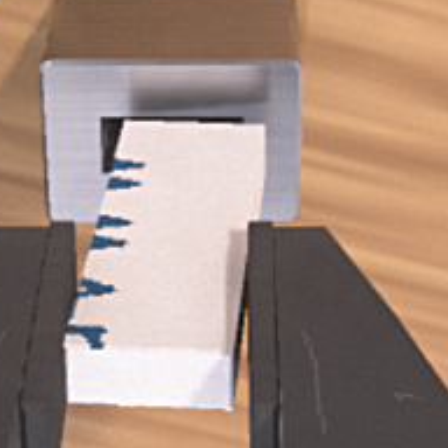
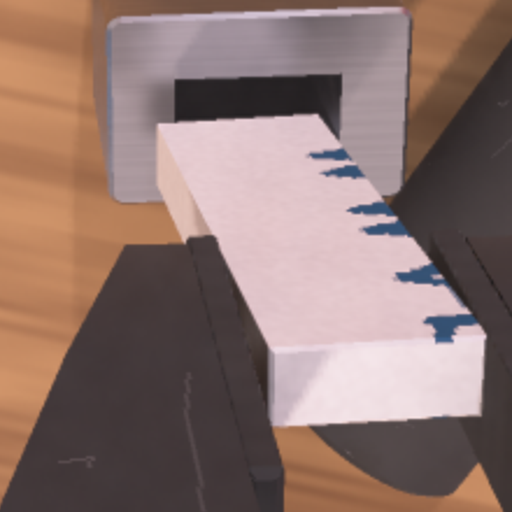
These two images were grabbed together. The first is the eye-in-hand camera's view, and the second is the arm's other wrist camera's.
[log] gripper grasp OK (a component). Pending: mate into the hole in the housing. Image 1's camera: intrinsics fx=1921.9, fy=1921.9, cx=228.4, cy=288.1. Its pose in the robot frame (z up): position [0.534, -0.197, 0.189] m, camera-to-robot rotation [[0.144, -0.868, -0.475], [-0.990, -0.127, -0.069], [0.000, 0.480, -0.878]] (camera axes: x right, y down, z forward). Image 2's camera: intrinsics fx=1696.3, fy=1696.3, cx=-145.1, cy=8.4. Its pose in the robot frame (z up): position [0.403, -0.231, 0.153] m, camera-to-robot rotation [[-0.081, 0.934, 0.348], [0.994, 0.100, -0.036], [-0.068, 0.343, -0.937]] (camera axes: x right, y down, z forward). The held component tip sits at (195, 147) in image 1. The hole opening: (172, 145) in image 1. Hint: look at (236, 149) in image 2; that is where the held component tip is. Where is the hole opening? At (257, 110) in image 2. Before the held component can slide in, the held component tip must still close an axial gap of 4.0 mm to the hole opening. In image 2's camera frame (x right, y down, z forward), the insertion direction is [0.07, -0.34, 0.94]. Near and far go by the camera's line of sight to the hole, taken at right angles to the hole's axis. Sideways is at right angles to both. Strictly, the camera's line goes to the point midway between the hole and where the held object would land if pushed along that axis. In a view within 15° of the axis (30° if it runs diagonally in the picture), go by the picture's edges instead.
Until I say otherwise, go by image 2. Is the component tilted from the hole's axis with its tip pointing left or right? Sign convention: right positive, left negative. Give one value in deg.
-5
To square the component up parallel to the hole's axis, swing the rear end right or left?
Left
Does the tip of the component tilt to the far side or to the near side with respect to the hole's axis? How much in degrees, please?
1° to the far side
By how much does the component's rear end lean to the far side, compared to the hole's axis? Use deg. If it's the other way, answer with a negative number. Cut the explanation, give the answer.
-1
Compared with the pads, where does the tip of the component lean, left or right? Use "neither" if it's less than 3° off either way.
Left
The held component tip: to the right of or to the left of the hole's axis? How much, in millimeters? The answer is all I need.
2.7 mm left
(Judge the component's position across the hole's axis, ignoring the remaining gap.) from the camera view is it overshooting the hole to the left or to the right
to the left
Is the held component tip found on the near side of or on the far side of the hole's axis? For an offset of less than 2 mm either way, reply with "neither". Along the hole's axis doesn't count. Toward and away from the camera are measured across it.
neither
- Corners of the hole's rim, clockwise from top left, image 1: (99, 116), (243, 116), (243, 173), (101, 174)
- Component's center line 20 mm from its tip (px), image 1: (173, 257)
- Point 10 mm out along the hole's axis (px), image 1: (169, 190)
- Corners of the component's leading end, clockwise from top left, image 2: (156, 122), (316, 113), (315, 174), (157, 184)
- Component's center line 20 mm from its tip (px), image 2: (299, 253)
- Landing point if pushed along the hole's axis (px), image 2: (229, 128)
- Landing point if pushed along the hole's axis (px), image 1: (196, 129)
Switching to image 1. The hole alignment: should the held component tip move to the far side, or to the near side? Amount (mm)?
1.7 mm to the far side
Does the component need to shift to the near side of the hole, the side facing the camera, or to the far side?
far
